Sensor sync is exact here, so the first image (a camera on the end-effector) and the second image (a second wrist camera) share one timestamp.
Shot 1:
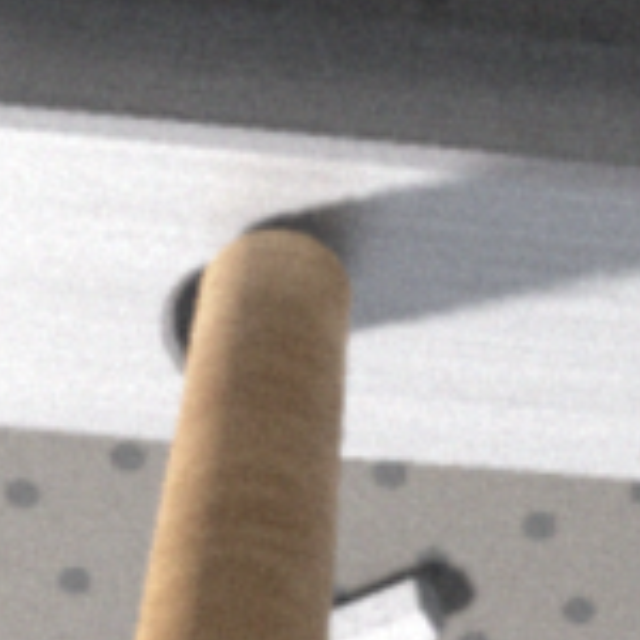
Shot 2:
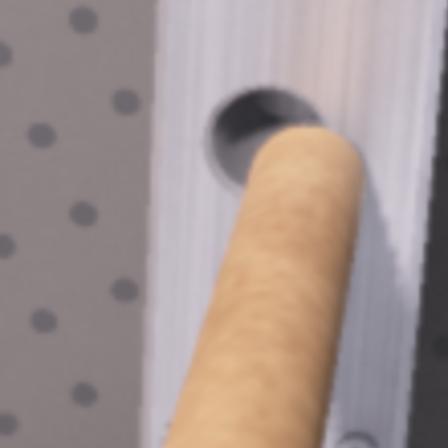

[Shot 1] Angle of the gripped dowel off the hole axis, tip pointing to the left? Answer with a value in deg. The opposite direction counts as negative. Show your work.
Tip at (276, 295)
30 mm back along its center line: (250, 504)
If it were straight, that would be at (250, 504)
The difference has a component of 0.0 px to the left
At about 14.13 px/mm, that's 0.0 / 14.13 = 0.0 mm
Its tail end leans asin(0.0 / 30) = 0° that way
Answer: 0

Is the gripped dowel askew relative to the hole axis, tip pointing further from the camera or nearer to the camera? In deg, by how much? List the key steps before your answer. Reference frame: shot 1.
Tip at (276, 295)
30 mm back along its center line: (250, 504)
If it were straight, that would be at (250, 504)
The difference has a component of 0.0 px further from the camera
At about 11.56 px/mm, that's 0.0 / 11.56 = 0.0 mm
Its tail end leans asin(0.0 / 30) = 0° that way
Answer: 0 degrees

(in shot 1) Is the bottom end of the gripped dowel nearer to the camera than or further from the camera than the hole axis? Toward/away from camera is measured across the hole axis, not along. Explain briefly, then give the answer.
Shot 1: tip at (276, 295), hole at (245, 329)
Shot 2: tip at (308, 179), hole at (268, 145)
Let g be the gap along the axis, d the offset away from shot 1's camera, and s the offset to the right in shot 1
s ≈ 2.2 mm
In shot 1 it looks -3.1 mm out along the axis: 0.51 g + 0.86 d - 0.01 s = -3.1
In shot 2 it looks 5.2 mm across the axis (right is positive): -0.99 d + 0.17 s = 5.2
Solving: g = 2.2 mm, d = -4.9 mm
Answer: Nearer

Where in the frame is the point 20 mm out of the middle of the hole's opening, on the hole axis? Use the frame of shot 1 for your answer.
(226, 461)

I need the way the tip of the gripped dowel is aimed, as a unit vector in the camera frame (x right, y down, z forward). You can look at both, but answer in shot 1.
[-0.03, -0.48, 0.88]

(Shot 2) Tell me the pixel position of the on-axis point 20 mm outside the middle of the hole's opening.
(240, 237)

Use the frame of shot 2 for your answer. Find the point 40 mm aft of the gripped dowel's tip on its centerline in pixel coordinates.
(255, 402)

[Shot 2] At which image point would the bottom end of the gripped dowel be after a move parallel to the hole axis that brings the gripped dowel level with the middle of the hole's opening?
(310, 169)

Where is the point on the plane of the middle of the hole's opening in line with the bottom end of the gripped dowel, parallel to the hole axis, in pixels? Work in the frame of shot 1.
(278, 282)

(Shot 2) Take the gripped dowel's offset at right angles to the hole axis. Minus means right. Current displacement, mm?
-5.2 mm
